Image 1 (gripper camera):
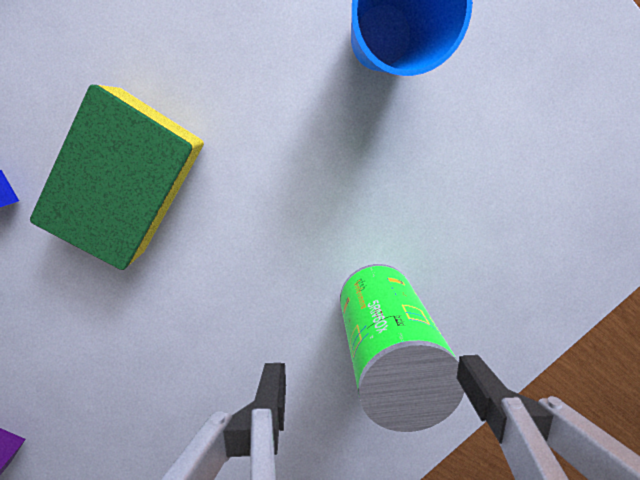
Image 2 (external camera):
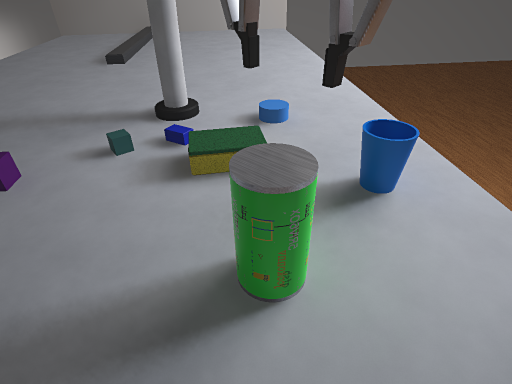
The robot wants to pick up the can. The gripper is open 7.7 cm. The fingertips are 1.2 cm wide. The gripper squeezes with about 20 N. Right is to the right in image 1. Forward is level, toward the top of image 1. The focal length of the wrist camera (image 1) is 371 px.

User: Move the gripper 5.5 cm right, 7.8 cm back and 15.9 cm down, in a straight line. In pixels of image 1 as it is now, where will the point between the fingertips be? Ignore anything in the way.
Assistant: [396, 324]

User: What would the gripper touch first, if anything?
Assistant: The can
